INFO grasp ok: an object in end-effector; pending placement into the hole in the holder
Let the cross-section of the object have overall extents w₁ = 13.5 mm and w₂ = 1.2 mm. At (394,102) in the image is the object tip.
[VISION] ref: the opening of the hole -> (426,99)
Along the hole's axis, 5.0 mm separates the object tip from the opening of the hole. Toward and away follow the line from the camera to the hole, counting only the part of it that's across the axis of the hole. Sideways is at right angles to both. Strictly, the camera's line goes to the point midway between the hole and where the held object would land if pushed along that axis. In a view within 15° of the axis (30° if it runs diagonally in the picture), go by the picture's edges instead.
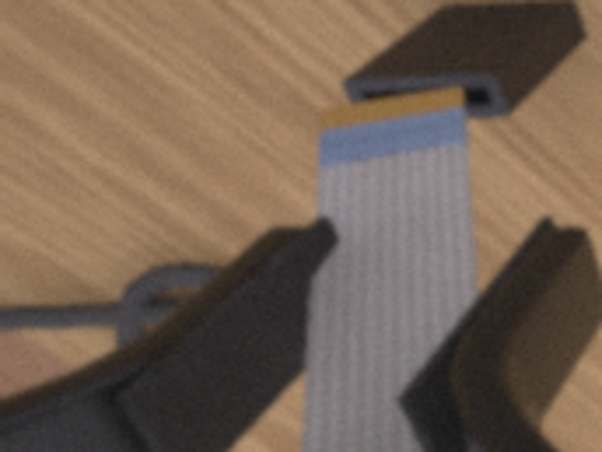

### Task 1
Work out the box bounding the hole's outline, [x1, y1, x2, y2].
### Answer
[360, 87, 491, 110]
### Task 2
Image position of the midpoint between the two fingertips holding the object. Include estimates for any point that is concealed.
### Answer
(455,258)
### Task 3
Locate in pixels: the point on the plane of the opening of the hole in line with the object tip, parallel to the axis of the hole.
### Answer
(418,82)
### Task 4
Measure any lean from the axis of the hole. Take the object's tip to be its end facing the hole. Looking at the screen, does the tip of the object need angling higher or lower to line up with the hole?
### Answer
Lower
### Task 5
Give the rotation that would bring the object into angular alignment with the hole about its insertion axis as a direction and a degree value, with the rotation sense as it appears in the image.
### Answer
anticlockwise 5 deg
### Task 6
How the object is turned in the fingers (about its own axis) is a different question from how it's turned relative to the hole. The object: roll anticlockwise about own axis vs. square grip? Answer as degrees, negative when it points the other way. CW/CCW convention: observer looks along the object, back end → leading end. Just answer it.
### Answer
-5
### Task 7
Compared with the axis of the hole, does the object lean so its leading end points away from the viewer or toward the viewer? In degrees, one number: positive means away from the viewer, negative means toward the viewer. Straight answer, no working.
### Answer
14
